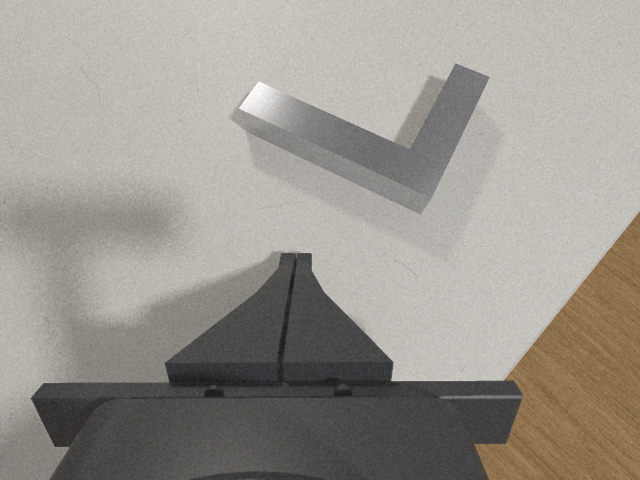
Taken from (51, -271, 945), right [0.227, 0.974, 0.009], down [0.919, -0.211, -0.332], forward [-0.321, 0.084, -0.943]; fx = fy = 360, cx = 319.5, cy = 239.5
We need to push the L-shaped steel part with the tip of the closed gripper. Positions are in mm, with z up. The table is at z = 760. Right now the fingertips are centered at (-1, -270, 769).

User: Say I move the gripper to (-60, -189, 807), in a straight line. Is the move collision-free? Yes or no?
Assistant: Yes

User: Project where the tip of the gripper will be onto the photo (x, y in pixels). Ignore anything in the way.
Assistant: (431, 86)
